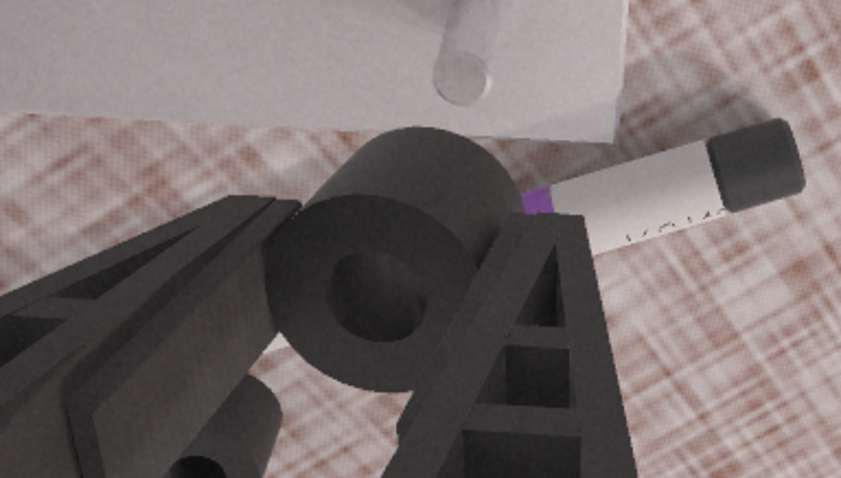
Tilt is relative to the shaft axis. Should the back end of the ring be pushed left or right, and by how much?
Right, 10°
